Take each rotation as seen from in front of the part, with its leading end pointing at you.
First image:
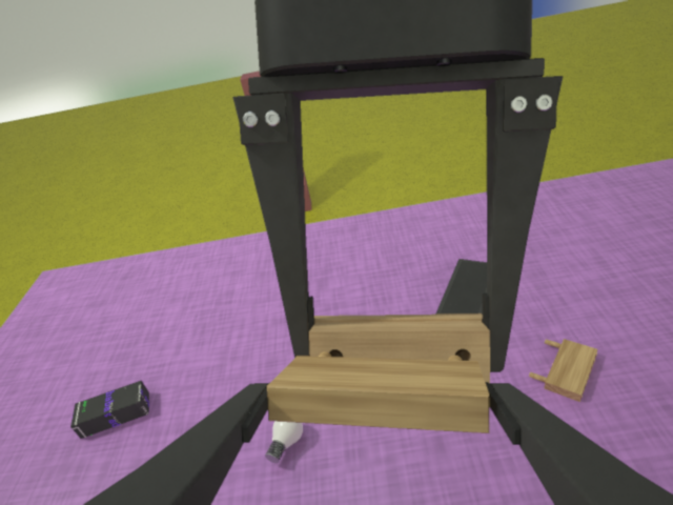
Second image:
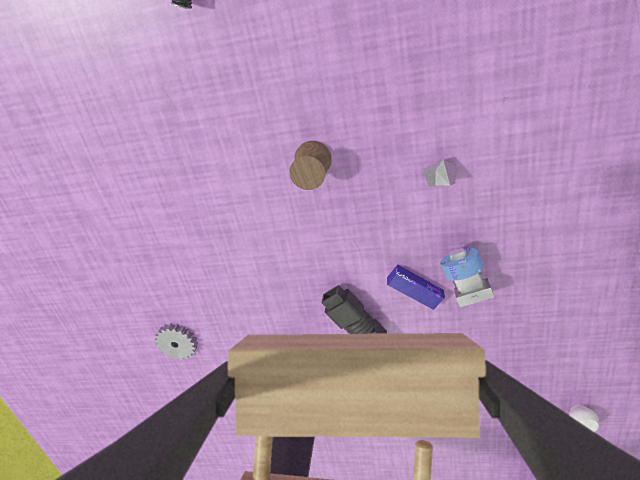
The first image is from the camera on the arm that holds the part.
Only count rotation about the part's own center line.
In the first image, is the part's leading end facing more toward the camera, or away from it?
away
